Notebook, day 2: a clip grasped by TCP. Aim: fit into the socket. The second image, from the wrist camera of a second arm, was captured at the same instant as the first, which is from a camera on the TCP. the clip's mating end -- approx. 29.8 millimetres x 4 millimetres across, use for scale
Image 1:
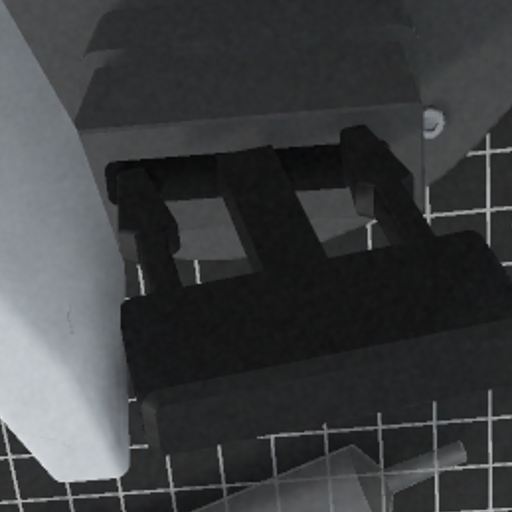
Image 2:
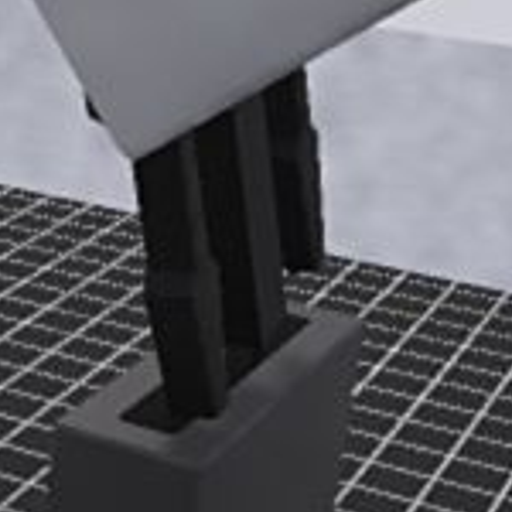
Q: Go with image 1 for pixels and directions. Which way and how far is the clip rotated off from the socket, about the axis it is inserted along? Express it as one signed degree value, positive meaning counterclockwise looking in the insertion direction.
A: +1.8°
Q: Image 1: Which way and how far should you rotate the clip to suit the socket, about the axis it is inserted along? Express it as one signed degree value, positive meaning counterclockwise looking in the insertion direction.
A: -1.8°
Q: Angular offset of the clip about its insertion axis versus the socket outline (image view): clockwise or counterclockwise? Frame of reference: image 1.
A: counterclockwise
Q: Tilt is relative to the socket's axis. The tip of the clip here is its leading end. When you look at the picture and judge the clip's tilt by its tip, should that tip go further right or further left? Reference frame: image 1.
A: The tip should go further right.
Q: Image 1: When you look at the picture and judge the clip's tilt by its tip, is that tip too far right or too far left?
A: The tip is too far left.
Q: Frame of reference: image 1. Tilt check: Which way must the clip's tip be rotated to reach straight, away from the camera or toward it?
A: The tip must be rotated 8.3° away from the camera.
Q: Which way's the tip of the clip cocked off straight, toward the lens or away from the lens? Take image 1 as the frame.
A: Toward
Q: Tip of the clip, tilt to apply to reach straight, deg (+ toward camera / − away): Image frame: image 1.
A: -8.3°
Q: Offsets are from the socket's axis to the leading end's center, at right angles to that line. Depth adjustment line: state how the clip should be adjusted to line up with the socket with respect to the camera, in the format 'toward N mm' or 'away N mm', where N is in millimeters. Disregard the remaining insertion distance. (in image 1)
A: away 2.1 mm
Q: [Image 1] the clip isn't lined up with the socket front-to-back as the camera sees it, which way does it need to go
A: back, away from the camera
